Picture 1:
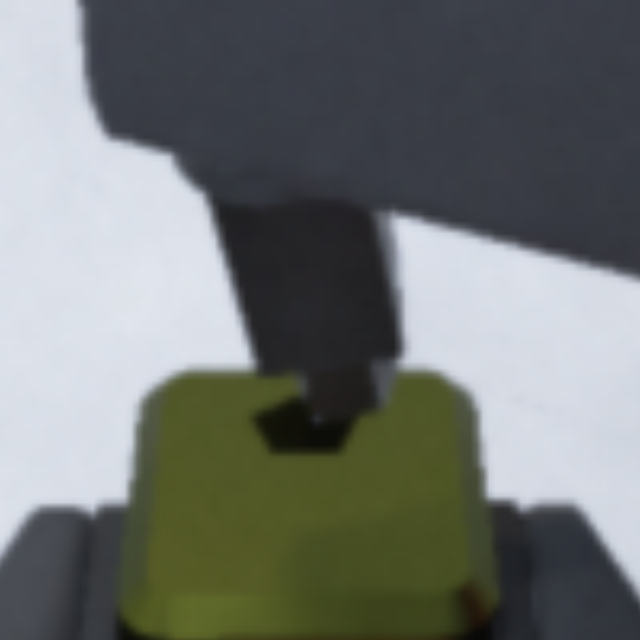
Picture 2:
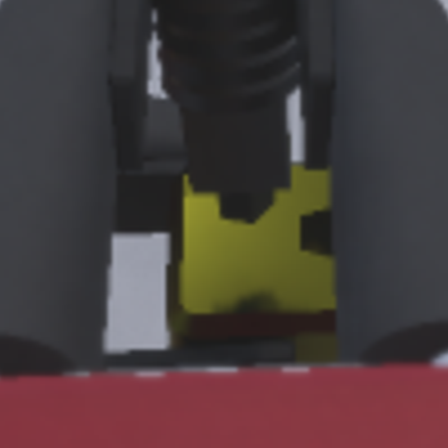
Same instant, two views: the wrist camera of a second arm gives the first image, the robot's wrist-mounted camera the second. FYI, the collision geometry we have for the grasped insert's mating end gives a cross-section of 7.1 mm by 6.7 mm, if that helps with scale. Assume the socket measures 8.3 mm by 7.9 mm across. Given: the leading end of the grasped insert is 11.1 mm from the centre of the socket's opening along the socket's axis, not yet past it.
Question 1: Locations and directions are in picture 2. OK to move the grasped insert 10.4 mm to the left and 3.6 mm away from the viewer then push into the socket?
No. That move goes the wrong way. Tilt the grasped insert's back end 4° to the right and 11° toward the viewer, pivoting on its tip. Shift the grasped insert 10.4 mm to the right and 3.6 mm away from the viewer. Then push it straight in.
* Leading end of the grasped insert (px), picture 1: (349, 389)
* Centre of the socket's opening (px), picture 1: (305, 425)
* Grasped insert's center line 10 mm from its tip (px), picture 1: (319, 268)
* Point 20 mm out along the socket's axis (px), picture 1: (300, 189)
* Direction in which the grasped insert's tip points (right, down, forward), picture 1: [0.12, 0.69, 0.72]
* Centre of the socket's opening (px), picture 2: (327, 232)
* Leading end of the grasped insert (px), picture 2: (245, 205)
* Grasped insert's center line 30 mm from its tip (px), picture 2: (226, 7)
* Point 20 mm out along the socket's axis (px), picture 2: (333, 138)
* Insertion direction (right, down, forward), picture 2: [-0.07, 0.70, 0.71]
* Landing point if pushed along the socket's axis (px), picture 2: (245, 255)
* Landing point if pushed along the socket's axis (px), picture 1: (349, 516)
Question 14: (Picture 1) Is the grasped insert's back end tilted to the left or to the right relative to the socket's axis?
Left
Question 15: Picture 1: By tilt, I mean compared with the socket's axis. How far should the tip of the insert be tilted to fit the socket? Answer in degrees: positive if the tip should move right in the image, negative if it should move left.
-11°
